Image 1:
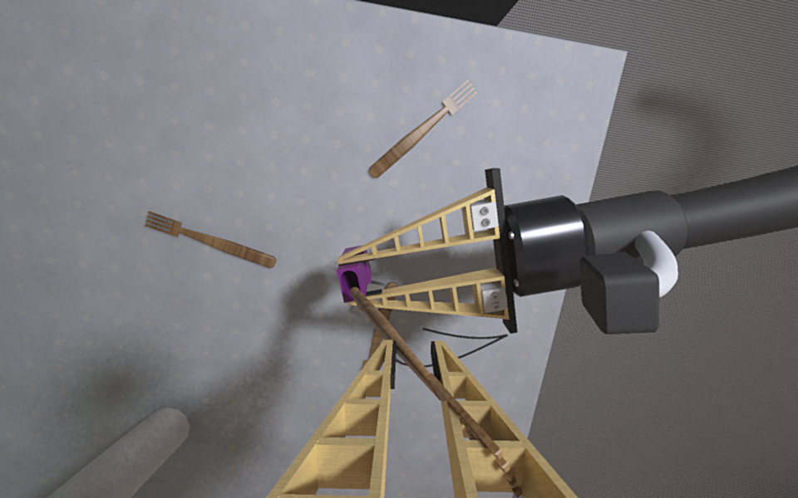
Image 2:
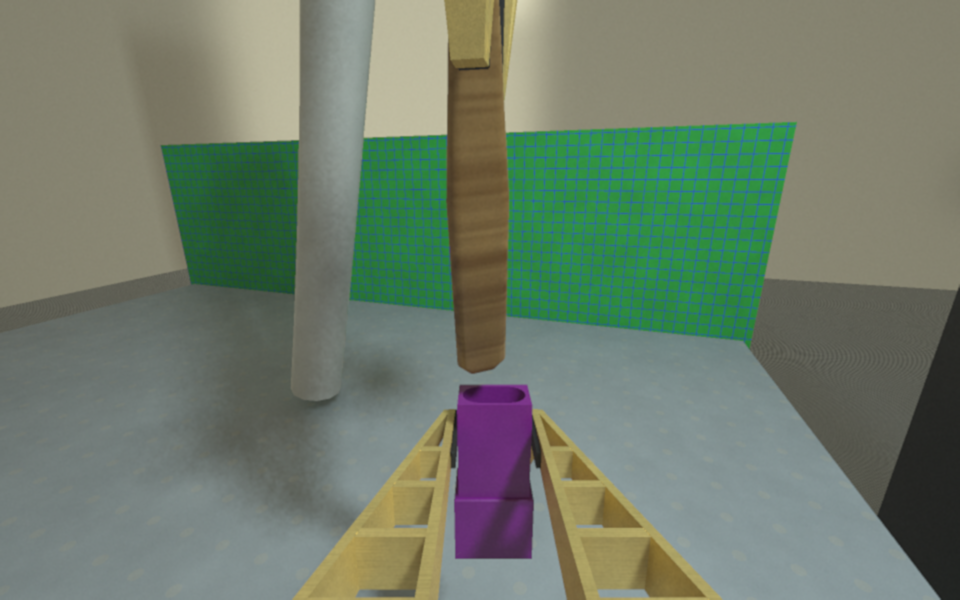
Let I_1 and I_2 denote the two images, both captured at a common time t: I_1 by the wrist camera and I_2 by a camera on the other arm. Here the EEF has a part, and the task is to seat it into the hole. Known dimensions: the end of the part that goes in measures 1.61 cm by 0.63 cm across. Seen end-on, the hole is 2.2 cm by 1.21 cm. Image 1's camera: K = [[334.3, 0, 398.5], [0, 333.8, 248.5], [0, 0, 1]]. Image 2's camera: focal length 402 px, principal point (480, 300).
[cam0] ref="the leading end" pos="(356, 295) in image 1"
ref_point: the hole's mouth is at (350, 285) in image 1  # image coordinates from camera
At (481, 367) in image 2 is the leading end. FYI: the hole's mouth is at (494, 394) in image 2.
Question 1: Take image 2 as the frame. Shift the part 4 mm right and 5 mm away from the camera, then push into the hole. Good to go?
No. Swing the part's tail end 21 degrees away from the camera, pivoting on its leading end. Twist it 16 degrees clockwise, as seen from its tail end. Then make that move, and push it straight in.
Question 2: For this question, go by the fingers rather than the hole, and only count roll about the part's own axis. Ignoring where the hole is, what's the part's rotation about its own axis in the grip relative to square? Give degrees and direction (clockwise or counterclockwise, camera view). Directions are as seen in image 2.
28° counterclockwise
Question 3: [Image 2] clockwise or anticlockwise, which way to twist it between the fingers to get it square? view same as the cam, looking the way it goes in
clockwise
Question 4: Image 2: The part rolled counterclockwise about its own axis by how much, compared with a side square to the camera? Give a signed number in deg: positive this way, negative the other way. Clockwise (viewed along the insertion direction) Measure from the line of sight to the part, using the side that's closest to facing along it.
16
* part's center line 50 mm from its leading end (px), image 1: (380, 323)
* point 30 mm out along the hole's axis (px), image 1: (344, 301)
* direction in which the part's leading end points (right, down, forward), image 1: [-0.37, -0.17, 0.91]
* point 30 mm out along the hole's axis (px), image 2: (494, 312)
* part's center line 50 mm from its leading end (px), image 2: (478, 229)
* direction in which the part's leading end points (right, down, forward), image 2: [0.02, 0.82, 0.57]
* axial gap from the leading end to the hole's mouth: 12 mm
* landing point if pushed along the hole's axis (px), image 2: (481, 400)
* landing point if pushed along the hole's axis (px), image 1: (358, 289)
